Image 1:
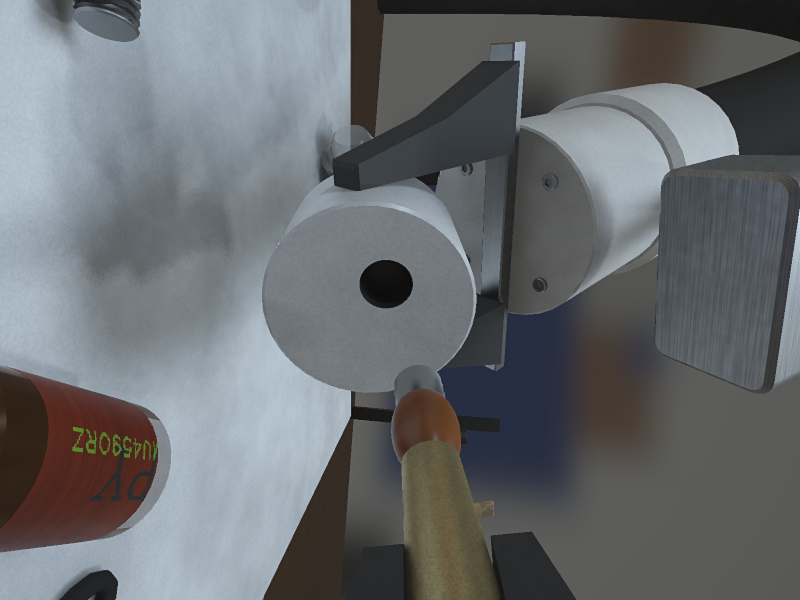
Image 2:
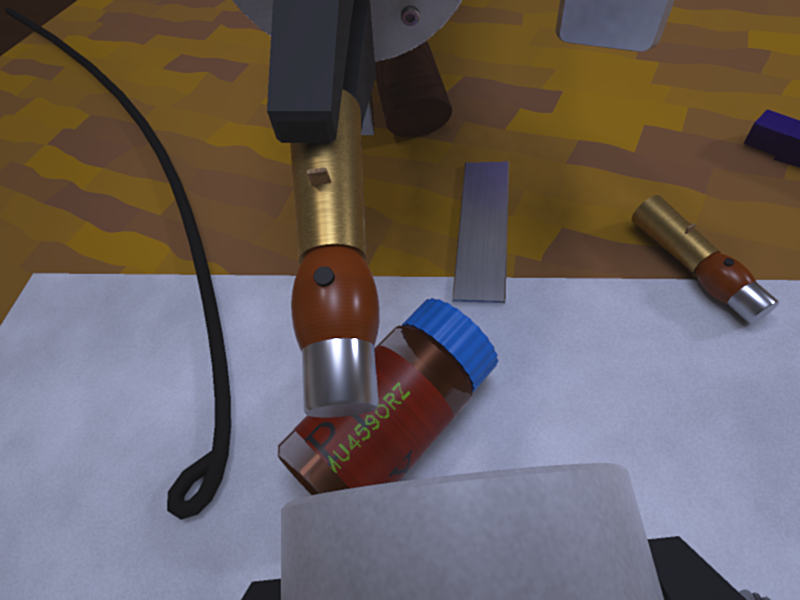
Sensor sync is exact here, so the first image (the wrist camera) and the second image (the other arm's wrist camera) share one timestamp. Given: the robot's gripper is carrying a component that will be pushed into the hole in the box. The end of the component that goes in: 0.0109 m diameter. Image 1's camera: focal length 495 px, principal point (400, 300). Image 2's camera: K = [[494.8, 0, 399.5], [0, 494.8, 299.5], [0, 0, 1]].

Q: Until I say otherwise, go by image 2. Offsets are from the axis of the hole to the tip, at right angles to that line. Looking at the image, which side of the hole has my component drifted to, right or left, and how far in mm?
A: Left, 20.2 mm
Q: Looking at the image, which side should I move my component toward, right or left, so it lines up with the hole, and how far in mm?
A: Right, 20.2 mm
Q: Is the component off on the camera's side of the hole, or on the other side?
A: the camera's side
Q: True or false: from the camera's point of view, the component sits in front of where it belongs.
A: True
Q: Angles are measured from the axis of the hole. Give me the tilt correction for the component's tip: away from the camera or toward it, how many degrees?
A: Toward the camera, 2°
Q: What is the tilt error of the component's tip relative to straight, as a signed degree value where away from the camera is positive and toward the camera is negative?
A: +2°
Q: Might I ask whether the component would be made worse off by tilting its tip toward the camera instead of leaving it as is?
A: No
